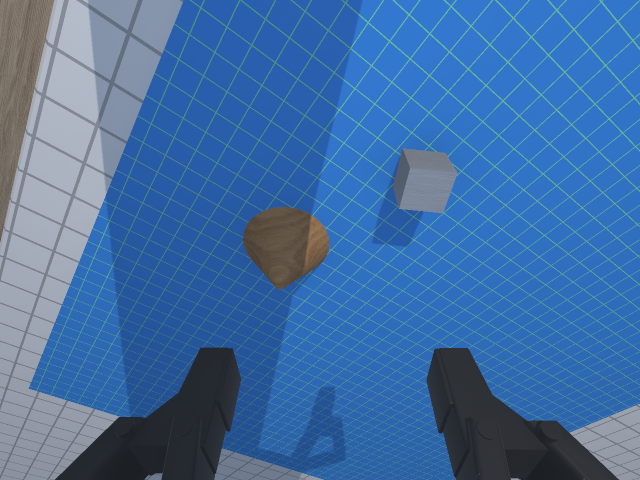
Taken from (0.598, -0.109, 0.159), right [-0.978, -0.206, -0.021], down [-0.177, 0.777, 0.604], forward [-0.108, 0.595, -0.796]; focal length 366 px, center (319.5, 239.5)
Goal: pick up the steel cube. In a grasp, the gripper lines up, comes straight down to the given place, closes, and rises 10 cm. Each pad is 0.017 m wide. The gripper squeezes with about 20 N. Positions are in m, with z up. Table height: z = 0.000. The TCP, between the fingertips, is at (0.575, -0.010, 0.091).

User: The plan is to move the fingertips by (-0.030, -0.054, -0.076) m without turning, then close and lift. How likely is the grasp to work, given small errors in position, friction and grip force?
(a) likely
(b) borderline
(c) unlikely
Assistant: c
